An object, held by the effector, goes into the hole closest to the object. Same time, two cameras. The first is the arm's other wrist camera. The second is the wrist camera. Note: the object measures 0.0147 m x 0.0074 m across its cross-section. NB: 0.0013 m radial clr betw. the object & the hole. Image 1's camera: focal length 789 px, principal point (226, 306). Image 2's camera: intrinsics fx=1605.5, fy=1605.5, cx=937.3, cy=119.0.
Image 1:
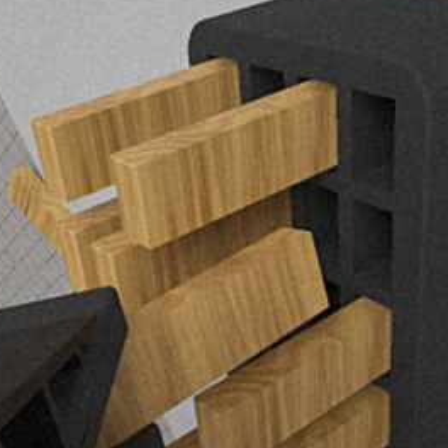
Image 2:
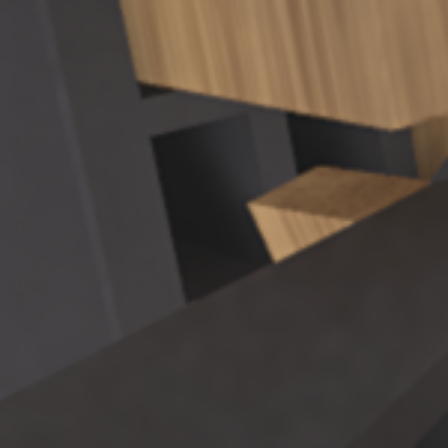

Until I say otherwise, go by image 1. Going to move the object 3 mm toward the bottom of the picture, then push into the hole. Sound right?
No. Tilt the object's tail end 3 degrees toward the top of the picture, pivoting on its tip. Turn it 12 degrees clockwise, as seen from its tail end. Then make that move, and slide it straight in.
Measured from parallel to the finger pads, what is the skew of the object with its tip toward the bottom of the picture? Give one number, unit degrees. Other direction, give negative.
-3
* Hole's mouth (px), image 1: (372, 246)
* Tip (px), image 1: (307, 265)
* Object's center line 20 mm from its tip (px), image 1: (222, 317)
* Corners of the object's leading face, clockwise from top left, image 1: (284, 226), (312, 231), (330, 305), (302, 297)
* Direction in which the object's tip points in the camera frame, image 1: [0.76, -0.46, 0.46]
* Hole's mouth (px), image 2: (217, 207)
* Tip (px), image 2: (313, 253)
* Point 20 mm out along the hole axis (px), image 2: (320, 236)
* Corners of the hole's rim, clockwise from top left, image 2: (149, 136), (248, 111), (280, 272), (185, 304)
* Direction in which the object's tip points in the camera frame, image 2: [-0.75, -0.05, 0.66]
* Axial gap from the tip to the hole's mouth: 16 mm
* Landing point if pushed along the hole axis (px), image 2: (230, 228)
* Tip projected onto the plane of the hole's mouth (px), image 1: (368, 233)
